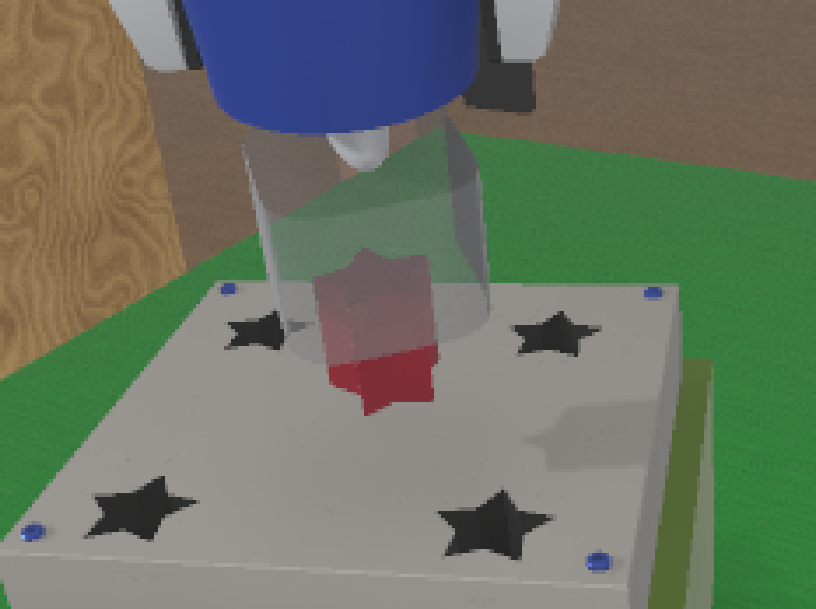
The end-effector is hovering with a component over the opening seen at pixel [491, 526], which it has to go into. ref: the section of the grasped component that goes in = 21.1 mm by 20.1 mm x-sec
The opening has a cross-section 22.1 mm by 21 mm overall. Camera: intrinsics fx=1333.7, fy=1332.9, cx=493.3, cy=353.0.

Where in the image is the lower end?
[389, 384]
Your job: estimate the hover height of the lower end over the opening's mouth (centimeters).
1.6 cm
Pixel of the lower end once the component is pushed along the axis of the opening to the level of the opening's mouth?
[400, 456]
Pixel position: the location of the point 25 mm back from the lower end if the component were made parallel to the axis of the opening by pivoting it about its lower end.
[371, 263]
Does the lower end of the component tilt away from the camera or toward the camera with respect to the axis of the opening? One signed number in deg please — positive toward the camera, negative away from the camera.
-5
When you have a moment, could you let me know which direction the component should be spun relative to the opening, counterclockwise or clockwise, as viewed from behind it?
Clockwise
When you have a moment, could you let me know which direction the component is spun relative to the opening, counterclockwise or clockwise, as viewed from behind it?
Counterclockwise
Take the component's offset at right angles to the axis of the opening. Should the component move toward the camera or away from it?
toward
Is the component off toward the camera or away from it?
away
